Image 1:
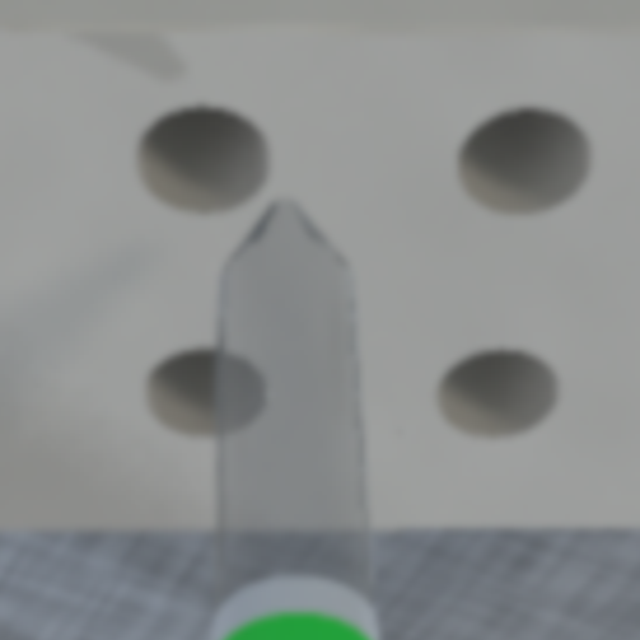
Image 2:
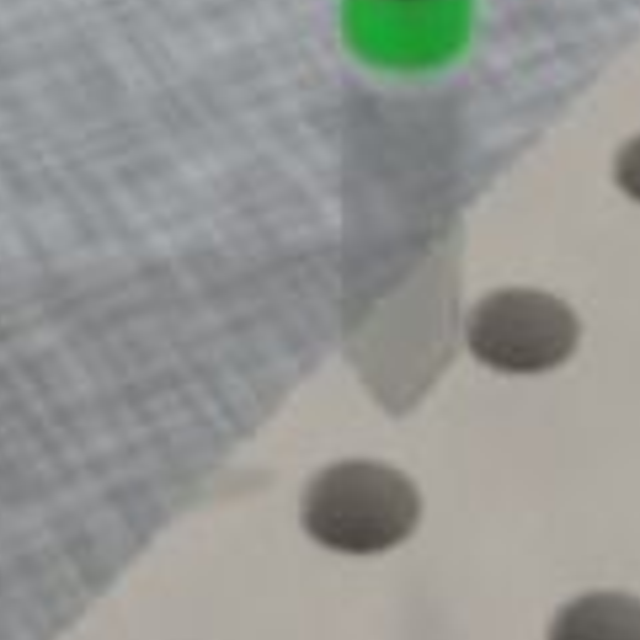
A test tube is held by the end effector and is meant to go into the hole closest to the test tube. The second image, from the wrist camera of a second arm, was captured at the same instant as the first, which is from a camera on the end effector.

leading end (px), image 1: (284, 211)
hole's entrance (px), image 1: (203, 161)
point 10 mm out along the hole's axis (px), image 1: (201, 233)
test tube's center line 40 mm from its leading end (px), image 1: (293, 569)
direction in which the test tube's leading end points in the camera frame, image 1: [-0.02, -0.64, 0.77]
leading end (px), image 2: (398, 407)
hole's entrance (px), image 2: (359, 506)
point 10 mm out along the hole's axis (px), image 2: (359, 437)
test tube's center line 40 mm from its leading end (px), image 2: (404, 100)
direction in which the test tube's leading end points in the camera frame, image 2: [0.03, 0.66, 0.75]
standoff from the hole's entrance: 7.5 mm
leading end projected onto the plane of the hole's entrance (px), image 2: (397, 458)
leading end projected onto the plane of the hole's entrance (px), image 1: (283, 157)
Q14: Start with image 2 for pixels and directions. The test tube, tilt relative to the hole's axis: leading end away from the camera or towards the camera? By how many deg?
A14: 0°
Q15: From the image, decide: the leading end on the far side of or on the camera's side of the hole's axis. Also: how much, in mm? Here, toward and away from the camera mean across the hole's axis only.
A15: far side, 6.0 mm
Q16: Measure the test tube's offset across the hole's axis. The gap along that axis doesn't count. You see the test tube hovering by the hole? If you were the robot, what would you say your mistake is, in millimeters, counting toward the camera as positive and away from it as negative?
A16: -6.0 mm
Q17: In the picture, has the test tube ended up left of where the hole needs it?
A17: No
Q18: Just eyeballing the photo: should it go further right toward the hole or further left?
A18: It should go further left.
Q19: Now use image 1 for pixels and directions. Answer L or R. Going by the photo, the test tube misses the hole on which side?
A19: R
